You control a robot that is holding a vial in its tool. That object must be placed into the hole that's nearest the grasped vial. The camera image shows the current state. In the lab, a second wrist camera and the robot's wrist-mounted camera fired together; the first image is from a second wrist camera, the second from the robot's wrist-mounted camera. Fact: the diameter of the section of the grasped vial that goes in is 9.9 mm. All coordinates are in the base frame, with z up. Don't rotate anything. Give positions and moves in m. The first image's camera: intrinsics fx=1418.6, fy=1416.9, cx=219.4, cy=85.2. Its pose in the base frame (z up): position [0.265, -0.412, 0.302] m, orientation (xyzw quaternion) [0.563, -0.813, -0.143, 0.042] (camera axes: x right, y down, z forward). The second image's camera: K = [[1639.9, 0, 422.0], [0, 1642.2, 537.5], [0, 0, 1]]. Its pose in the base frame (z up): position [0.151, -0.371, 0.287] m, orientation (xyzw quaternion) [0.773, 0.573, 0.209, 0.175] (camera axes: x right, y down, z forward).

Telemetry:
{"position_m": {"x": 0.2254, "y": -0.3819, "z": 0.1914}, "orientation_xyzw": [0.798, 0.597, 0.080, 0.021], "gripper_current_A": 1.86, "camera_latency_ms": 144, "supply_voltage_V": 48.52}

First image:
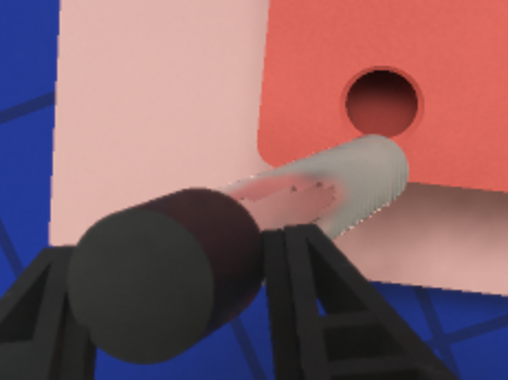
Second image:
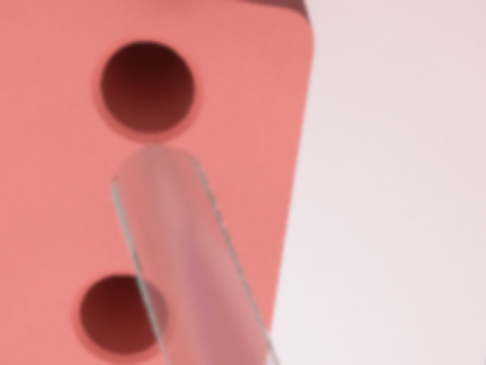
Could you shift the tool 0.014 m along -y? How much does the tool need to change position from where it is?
{"x": 0.0000, "y": -0.0140, "z": 0.0000}

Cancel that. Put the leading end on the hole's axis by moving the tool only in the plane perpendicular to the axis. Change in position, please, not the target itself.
{"x": -0.0013, "y": -0.0012, "z": 0.0000}
